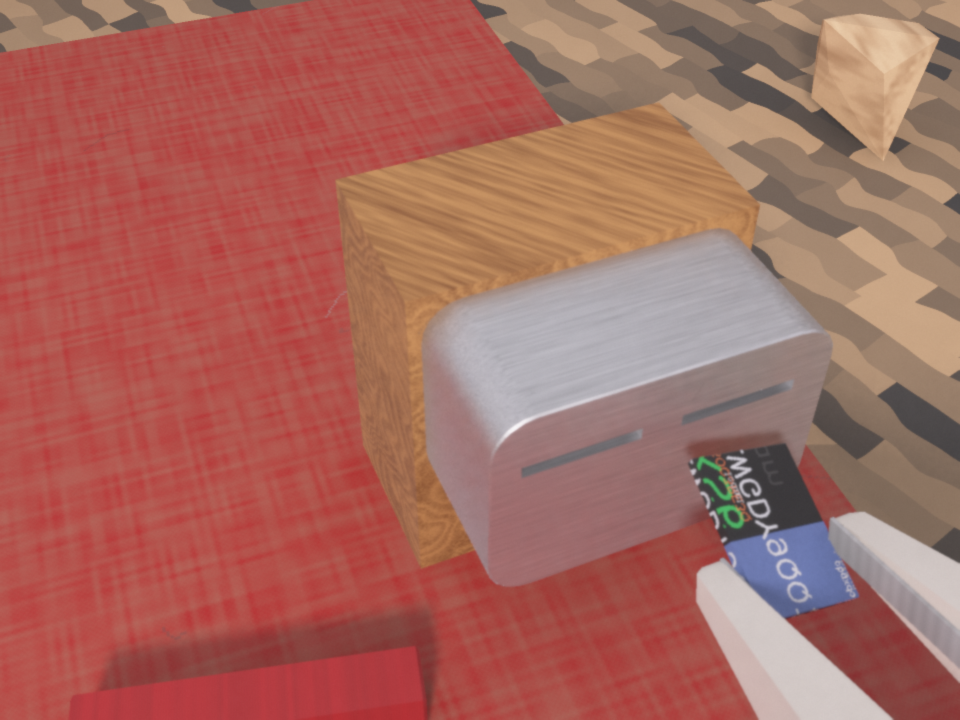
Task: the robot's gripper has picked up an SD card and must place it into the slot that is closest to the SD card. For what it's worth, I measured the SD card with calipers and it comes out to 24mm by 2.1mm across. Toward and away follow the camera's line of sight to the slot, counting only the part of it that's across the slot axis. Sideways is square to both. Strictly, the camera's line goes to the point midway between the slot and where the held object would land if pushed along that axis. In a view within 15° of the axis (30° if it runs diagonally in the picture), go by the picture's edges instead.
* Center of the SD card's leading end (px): (737, 452)
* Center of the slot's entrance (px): (738, 402)
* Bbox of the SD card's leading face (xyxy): [687, 442, 785, 462]
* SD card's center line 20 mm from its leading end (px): (782, 549)
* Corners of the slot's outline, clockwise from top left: (683, 415), (794, 378), (791, 389), (681, 425)
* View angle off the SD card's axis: 76.1°
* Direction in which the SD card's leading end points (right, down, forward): [-0.33, -0.86, 0.39]
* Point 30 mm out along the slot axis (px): (830, 516)
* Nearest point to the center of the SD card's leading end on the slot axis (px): (759, 427)
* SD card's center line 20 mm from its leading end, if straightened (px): (797, 530)
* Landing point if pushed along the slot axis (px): (717, 426)
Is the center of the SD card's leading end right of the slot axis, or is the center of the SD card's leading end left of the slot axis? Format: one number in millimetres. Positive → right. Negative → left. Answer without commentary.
-6.0
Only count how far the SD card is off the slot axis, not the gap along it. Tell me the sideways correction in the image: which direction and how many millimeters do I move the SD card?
Right, 6.0 mm
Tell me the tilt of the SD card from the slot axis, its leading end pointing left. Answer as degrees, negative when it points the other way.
-12.8
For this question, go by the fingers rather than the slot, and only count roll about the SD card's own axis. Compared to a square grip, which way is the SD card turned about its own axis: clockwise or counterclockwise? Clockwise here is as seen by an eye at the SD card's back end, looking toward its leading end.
Clockwise
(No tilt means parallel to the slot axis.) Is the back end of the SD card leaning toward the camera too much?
No
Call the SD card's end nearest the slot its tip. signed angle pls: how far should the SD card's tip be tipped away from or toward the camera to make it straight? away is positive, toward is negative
+16.1°
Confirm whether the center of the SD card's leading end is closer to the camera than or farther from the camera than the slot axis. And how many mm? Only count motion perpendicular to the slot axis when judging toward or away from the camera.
2.4 mm farther
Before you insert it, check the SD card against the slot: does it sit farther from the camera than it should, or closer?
Farther
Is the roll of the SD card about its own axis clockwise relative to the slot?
Yes
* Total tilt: 20.5°
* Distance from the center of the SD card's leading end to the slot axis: 6.5 mm
